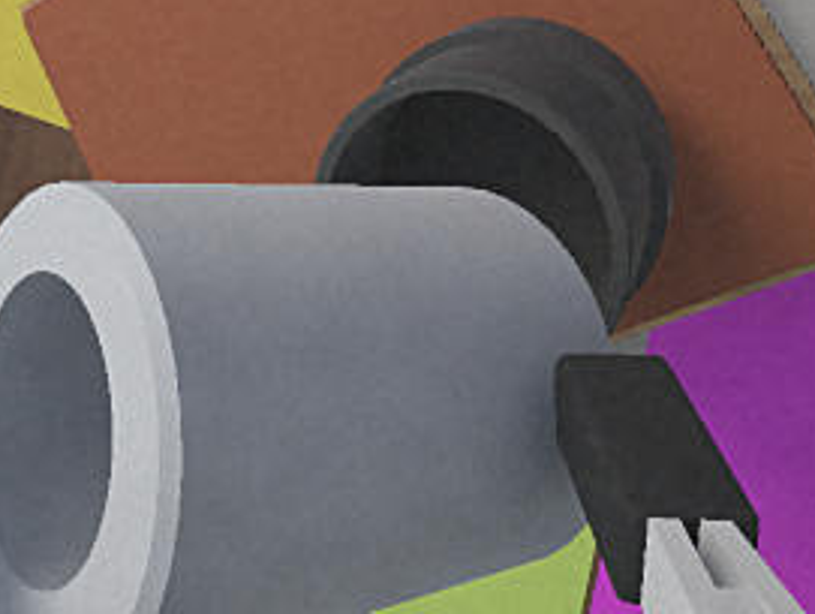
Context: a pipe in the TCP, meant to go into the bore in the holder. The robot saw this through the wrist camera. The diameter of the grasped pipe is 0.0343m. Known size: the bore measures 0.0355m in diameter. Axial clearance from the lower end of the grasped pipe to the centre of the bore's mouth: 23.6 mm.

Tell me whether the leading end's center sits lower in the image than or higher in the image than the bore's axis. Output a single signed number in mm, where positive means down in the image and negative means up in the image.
4.8
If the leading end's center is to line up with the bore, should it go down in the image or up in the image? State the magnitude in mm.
Up, 4.8 mm
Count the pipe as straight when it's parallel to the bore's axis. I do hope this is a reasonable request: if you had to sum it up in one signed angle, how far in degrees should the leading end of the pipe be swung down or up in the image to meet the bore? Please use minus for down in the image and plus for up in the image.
+10.7°
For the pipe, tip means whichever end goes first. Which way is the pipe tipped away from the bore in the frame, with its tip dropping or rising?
dropping
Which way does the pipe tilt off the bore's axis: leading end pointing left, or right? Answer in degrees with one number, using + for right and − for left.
26.8
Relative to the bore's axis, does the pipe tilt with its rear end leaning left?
Yes
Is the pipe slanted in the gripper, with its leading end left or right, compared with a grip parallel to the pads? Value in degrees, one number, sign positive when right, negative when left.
51.3
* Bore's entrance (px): (460, 233)
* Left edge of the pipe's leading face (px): (351, 322)
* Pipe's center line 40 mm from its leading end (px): (128, 410)
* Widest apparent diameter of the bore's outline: 308 px
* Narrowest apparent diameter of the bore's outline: 264 px
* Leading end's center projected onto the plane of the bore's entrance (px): (517, 282)
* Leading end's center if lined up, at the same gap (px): (402, 305)
